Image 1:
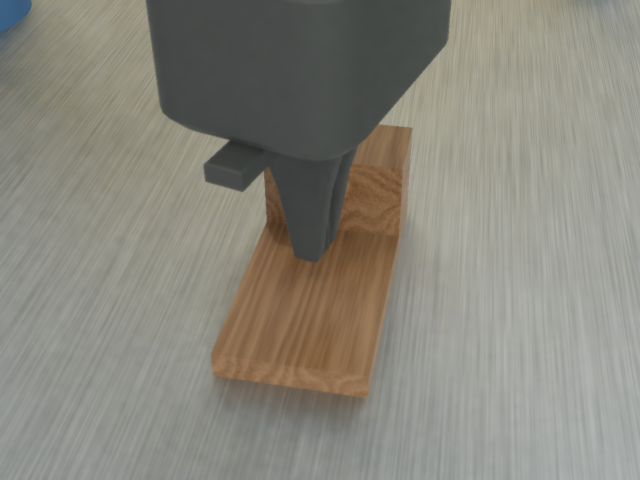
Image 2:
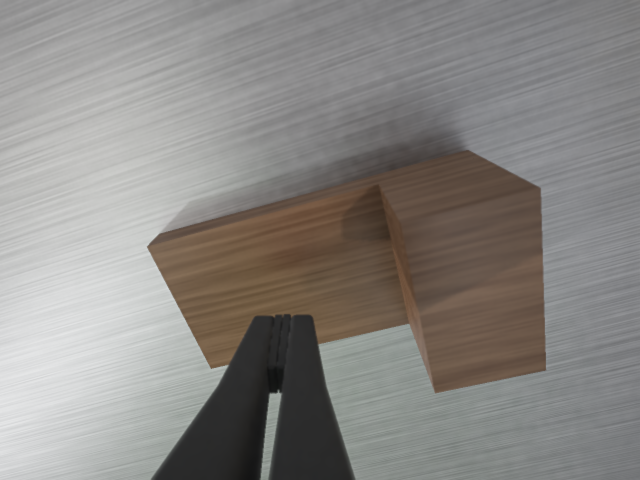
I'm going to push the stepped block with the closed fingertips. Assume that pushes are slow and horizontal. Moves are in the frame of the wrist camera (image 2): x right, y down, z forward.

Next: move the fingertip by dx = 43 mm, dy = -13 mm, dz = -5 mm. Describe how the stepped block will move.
It slides along with almost no turn.

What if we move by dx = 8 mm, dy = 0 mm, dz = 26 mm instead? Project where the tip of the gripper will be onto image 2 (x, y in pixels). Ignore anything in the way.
(315, 308)

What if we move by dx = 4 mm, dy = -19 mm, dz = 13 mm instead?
(301, 255)

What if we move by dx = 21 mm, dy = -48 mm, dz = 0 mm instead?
(359, 150)

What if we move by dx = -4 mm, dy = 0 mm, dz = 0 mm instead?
(268, 324)
